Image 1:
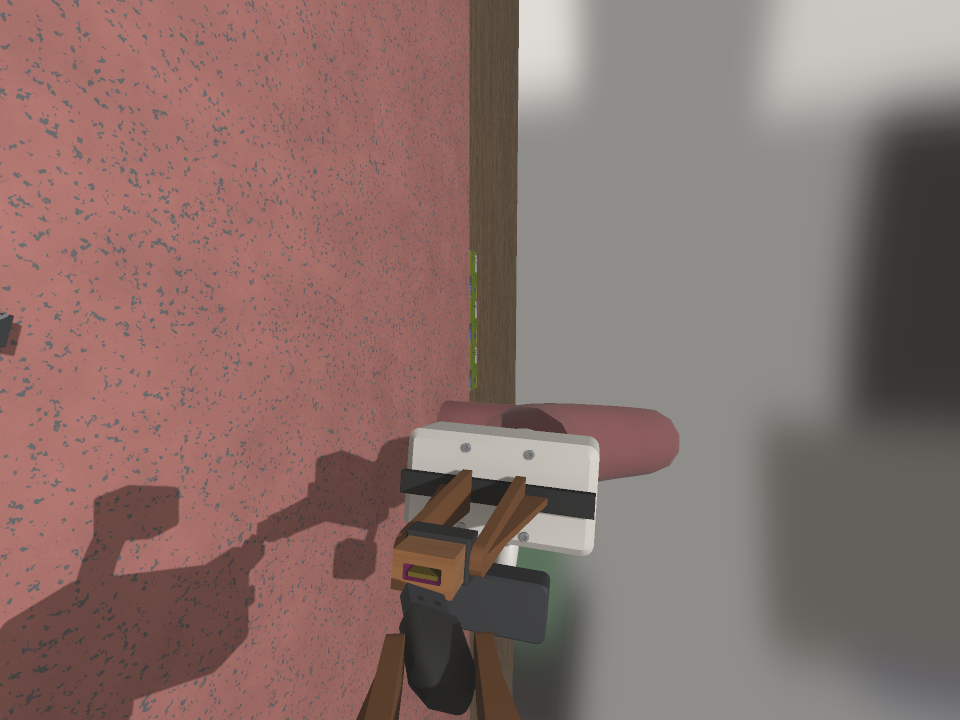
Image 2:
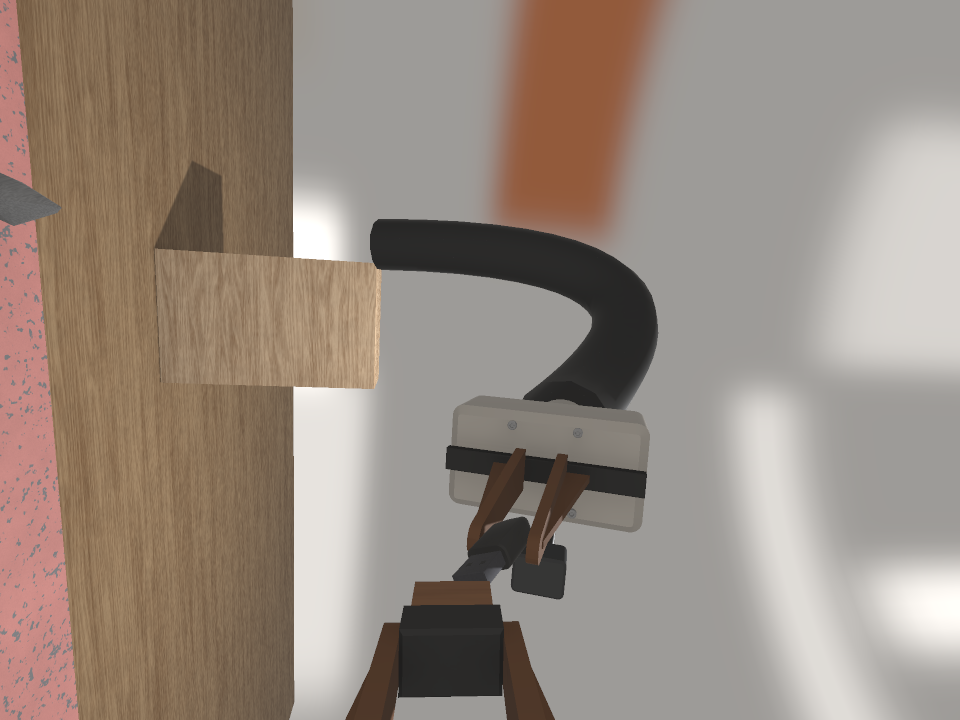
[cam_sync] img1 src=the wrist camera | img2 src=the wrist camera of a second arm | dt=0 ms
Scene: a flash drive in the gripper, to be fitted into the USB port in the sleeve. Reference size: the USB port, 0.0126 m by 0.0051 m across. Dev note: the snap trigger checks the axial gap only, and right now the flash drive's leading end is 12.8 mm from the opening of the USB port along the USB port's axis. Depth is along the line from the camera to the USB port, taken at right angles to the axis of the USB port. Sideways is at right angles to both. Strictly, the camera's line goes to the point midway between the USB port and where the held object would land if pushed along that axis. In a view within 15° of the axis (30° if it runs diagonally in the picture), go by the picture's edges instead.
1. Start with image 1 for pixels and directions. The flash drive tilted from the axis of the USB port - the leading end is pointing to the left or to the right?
Left
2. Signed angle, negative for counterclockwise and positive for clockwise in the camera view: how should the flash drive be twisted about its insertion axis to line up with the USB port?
-25°
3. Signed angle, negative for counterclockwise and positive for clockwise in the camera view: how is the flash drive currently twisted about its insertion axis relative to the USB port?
25°
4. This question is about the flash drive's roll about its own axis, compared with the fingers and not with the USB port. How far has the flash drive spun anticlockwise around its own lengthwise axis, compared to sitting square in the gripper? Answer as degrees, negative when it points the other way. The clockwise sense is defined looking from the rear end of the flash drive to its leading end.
-27
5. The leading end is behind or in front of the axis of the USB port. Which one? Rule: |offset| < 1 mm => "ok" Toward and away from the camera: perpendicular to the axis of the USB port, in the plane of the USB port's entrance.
In front
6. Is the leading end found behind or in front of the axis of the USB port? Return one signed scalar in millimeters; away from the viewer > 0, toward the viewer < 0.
-3.3
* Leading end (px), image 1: (422, 595)
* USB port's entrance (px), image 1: (421, 574)
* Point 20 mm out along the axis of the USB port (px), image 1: (394, 605)
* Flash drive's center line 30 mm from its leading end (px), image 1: (444, 680)
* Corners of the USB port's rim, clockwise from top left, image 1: (403, 562), (441, 569), (440, 586), (402, 579)
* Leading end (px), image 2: (469, 580)
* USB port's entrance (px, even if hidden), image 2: (452, 603)
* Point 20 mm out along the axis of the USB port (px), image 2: (452, 567)
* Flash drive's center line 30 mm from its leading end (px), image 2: (511, 532)
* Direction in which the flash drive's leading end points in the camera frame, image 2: [-0.47, 0.16, -0.87]
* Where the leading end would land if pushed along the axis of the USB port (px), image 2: (471, 605)
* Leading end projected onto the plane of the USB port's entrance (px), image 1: (437, 575)
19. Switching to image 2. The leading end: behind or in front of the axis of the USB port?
Behind
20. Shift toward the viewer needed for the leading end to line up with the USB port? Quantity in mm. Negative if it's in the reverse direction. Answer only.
0.6
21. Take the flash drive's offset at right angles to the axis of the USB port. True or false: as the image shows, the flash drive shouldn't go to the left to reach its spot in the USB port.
False
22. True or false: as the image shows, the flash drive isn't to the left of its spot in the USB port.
True
